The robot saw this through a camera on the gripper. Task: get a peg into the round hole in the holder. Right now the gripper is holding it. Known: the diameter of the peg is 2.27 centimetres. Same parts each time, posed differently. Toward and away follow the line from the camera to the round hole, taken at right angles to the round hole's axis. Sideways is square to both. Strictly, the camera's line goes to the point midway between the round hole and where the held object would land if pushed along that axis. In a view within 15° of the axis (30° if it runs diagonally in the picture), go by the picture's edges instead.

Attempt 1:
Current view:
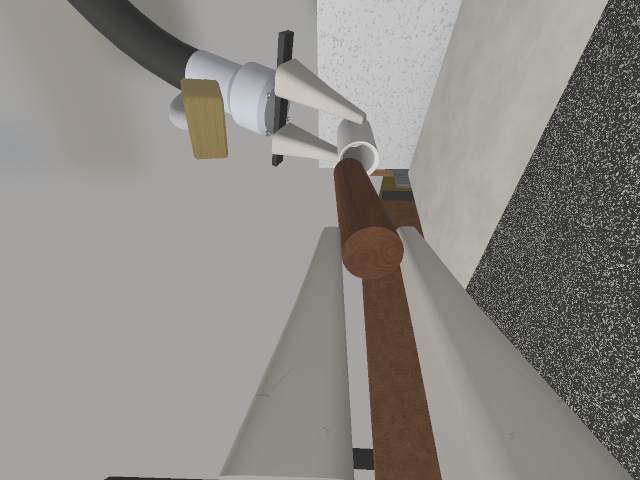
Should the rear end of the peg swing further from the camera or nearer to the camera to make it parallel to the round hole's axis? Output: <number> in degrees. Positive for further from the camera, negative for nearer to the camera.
15
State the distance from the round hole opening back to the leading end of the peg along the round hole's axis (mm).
19 mm

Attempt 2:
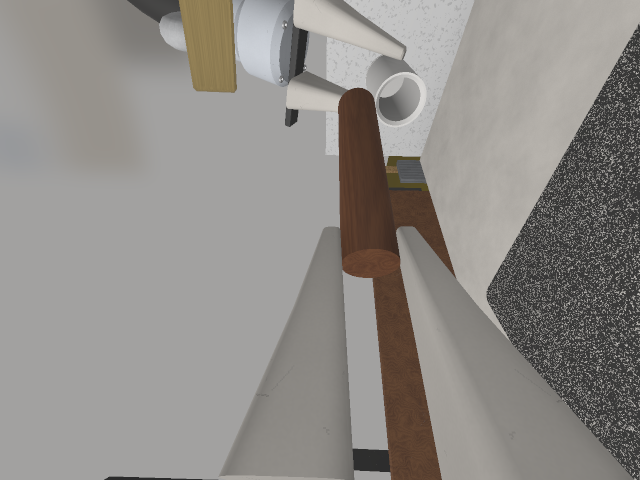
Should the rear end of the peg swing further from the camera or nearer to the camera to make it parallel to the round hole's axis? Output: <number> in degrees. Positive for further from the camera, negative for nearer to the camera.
-9
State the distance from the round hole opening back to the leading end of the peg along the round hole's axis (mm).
4 mm

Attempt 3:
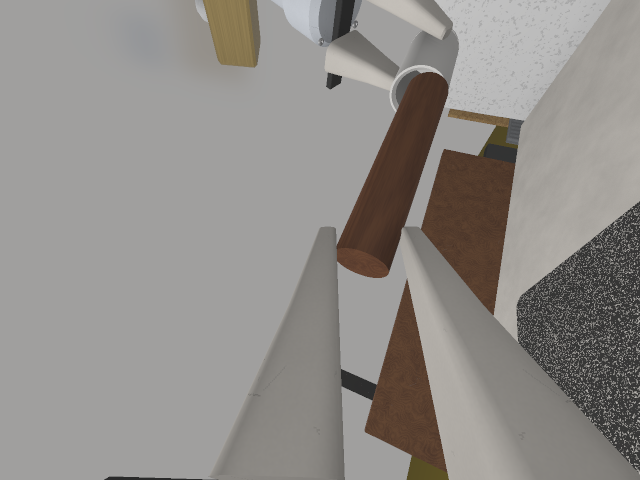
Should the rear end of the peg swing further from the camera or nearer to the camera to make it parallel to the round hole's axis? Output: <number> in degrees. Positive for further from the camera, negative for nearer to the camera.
-5
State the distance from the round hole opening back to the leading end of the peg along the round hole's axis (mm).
2 mm

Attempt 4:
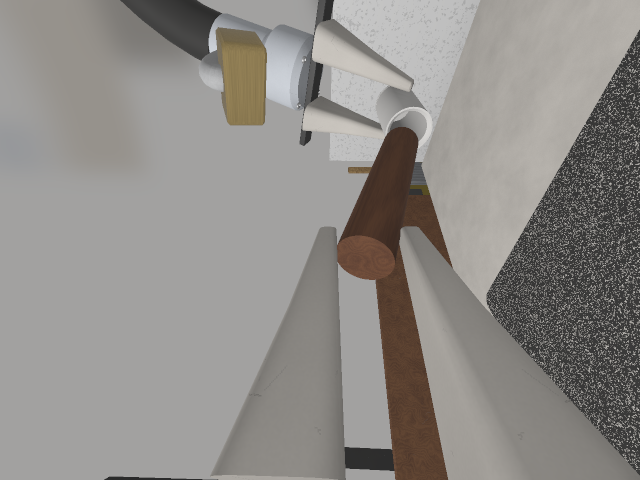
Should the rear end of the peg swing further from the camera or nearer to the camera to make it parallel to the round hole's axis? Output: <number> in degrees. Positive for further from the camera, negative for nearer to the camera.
12
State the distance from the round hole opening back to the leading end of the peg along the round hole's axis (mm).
14 mm

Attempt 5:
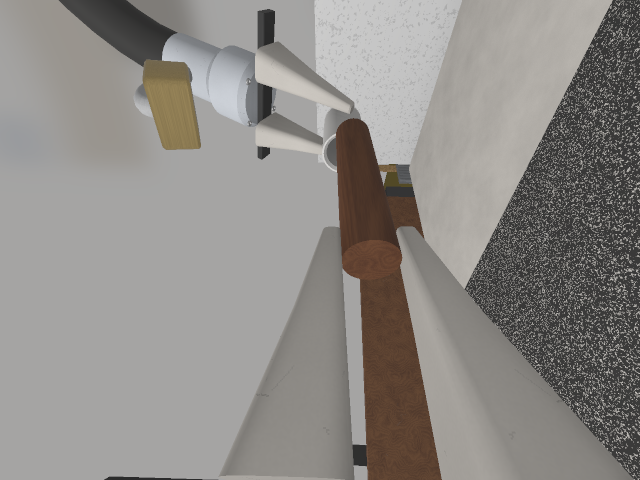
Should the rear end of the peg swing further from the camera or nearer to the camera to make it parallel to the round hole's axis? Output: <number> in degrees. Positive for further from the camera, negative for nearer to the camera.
1
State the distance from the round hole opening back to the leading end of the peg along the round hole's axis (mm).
3 mm

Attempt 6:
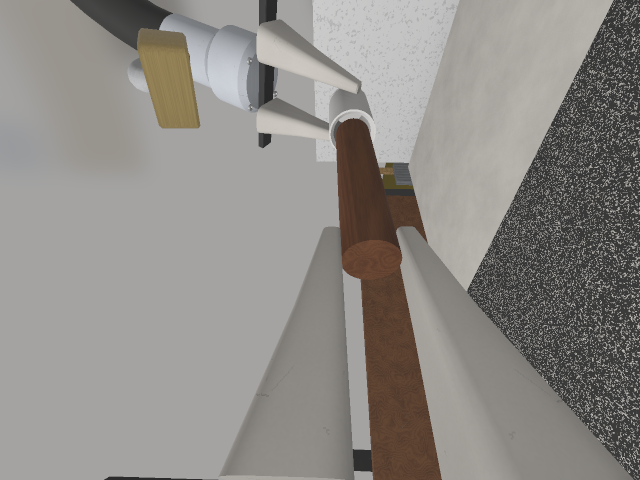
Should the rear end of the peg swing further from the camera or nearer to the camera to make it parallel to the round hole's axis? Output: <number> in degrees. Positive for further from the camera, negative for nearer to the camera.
0
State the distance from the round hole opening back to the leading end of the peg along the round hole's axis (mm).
2 mm

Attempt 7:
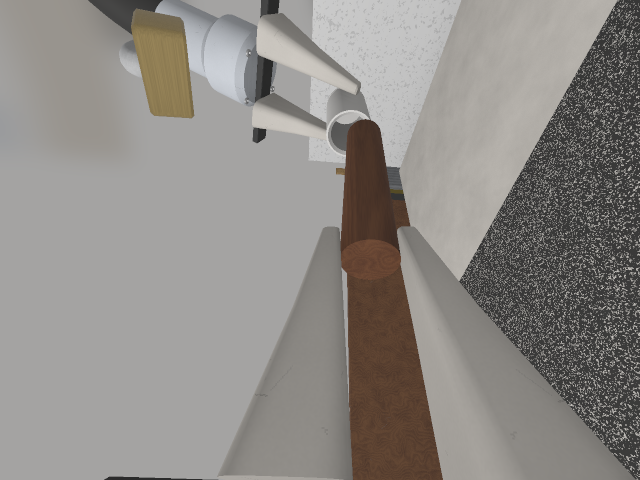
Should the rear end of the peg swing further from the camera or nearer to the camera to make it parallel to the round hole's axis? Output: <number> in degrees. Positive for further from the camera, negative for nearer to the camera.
1
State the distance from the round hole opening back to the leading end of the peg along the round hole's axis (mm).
1 mm

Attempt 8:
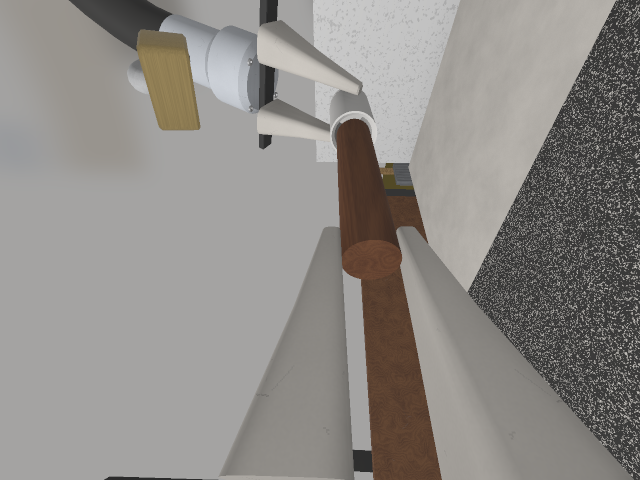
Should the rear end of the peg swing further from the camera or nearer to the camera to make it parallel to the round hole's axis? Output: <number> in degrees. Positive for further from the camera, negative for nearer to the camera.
0
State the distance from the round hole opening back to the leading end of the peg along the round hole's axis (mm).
1 mm
